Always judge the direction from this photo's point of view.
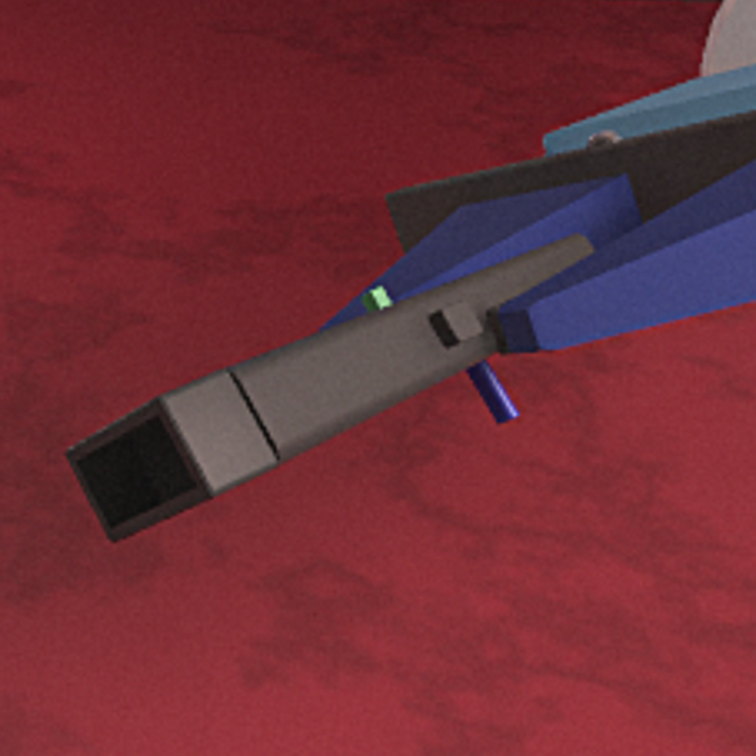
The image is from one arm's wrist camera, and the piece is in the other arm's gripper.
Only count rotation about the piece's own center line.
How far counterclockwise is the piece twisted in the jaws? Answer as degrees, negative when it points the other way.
16
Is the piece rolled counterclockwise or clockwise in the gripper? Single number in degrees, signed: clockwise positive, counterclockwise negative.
-16
